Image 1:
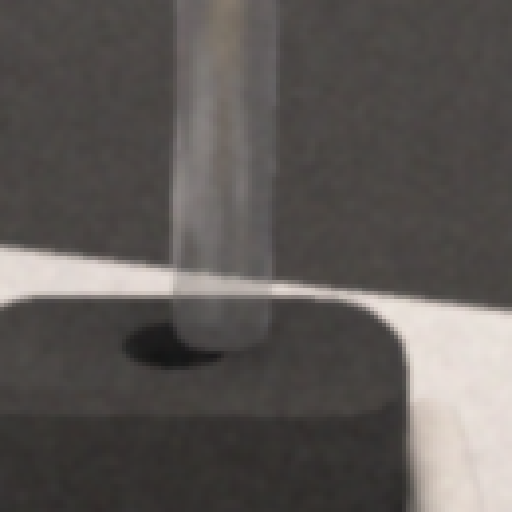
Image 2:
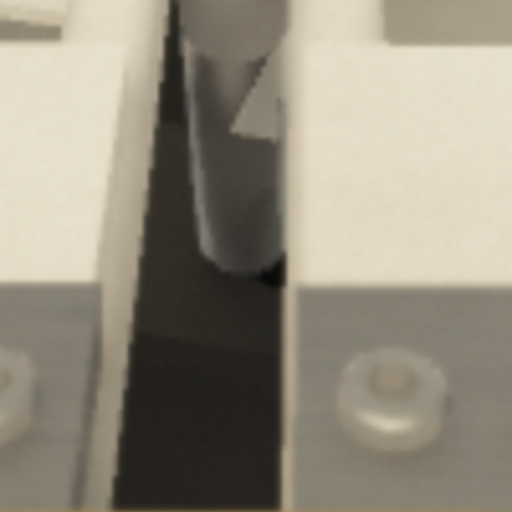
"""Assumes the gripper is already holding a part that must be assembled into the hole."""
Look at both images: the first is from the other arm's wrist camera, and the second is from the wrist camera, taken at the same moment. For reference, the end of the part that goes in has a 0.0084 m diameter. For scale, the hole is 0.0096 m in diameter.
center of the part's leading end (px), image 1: (221, 332)
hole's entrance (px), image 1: (176, 344)
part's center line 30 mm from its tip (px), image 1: (227, 1)
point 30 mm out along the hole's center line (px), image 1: (173, 15)
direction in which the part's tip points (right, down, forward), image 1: [-0.02, 0.98, 0.21]
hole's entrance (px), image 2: (288, 236)
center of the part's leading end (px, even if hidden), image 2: (244, 231)
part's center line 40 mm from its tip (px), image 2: (235, 8)
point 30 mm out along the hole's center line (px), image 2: (297, 70)
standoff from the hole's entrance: 0.9 mm
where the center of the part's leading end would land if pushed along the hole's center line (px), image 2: (244, 236)
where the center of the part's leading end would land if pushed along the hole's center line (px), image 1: (221, 341)

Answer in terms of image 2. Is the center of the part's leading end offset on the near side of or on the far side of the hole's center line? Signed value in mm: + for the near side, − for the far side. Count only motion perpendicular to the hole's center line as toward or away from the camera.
0.1

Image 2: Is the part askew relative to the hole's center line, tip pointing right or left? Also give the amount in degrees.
right, 1.4 degrees
